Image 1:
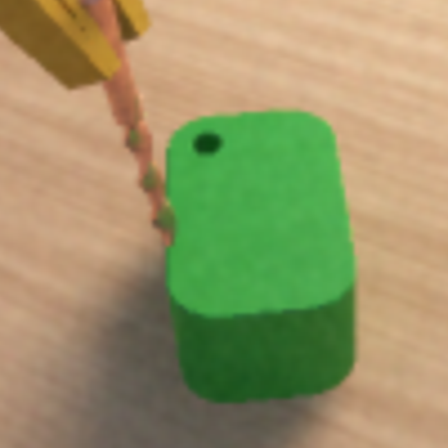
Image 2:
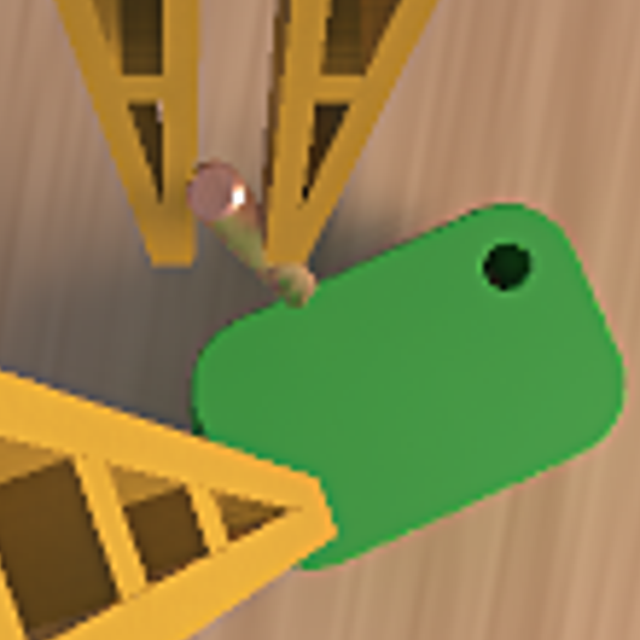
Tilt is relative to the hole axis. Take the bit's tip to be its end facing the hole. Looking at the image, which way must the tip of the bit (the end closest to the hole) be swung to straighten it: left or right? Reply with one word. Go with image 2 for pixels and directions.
left
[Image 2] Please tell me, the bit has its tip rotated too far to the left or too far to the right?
Too far to the right.
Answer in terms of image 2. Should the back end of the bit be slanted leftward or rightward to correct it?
It should be slanted rightward.
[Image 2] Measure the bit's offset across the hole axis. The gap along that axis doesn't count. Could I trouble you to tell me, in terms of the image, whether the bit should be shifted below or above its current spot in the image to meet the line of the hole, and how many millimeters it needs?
Above, 4.4 mm
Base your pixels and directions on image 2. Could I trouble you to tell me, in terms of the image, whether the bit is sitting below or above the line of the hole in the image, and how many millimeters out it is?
Below, 4.4 mm
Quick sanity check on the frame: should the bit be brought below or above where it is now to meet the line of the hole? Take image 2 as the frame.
Above
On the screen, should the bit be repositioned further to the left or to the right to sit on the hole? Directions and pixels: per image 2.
It should be repositioned further to the right.
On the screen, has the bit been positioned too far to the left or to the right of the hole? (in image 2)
It has been positioned too far to the left.
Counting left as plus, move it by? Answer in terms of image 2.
-31.7 mm
